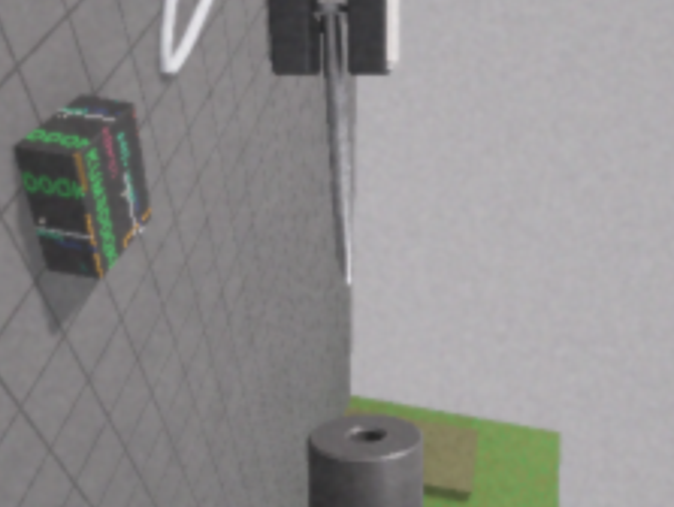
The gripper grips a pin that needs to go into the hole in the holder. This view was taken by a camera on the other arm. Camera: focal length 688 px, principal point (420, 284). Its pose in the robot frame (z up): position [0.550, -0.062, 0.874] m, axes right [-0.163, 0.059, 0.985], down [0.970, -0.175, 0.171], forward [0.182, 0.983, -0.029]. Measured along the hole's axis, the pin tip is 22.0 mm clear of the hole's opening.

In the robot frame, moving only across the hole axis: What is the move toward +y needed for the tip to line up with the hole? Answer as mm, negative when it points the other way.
-1
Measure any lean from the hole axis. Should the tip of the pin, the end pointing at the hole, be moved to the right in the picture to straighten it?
No
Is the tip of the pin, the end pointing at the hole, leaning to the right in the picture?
Yes
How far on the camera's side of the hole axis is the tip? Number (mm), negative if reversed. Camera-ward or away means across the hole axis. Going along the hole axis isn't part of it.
-2
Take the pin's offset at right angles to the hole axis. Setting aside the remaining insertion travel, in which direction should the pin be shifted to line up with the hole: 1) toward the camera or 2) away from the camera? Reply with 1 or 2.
1
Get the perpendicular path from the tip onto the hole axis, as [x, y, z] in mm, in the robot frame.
[-0.4, -1.4, 2.8]
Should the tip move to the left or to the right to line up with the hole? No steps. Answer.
Right
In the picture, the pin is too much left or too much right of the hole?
Too much left
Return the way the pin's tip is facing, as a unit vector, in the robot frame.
[0.98, -0.01, 0.21]
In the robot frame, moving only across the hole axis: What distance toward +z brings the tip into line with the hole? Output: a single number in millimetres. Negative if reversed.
3
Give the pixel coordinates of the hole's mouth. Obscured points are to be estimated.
(365, 434)
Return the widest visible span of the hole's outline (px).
35 px
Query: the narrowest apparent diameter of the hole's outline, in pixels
13 px
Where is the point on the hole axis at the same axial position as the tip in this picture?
(365, 287)
